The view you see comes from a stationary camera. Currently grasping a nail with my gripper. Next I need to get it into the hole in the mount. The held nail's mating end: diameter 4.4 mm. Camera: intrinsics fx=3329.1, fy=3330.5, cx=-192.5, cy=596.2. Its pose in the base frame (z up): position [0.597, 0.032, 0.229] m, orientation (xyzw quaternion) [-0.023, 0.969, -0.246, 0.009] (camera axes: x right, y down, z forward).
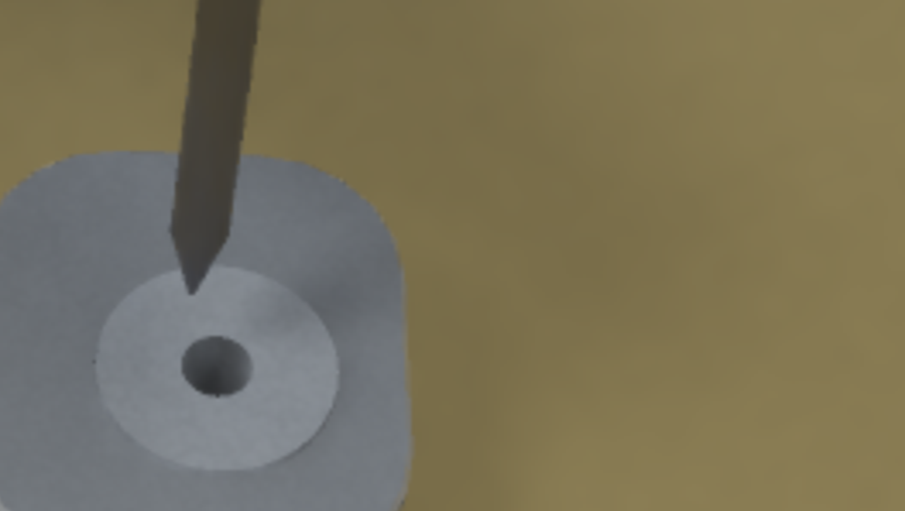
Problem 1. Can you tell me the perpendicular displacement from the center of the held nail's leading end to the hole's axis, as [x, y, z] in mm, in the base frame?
[-2.6, 1.9, 0.0]
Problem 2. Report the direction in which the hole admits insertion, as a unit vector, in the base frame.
[0.00, 0.00, -1.00]
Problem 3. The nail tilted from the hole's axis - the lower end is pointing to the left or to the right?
Right
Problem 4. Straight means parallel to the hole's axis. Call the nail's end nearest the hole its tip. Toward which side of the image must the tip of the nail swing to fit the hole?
Left
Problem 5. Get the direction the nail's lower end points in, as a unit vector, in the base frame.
[0.00, 0.17, -0.98]
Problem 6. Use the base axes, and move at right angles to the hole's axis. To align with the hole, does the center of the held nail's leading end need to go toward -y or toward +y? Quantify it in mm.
+y, 2 mm
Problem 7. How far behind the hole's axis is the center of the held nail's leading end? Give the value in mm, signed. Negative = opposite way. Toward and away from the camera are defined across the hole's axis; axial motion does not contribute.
1
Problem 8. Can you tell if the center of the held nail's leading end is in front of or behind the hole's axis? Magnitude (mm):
Behind, 1 mm
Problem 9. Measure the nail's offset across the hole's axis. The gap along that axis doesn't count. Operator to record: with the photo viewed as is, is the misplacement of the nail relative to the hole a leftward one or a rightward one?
Leftward
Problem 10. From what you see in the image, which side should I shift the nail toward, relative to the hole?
The right
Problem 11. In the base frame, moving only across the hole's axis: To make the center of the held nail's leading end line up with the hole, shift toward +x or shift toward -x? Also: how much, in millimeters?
-x, 3 mm
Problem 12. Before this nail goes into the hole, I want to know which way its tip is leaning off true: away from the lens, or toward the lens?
Toward the lens
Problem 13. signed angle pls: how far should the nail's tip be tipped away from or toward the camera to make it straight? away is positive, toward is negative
+10°
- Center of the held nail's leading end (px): [191, 291]
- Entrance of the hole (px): [217, 366]
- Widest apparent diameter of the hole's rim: 72 px
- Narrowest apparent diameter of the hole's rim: 60 px
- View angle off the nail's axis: 44°
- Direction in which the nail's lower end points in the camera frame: [0.00, 0.62, 0.78]
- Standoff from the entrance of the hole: 7 mm
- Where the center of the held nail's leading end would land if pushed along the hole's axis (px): [182, 344]
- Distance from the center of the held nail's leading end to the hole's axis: 3 mm
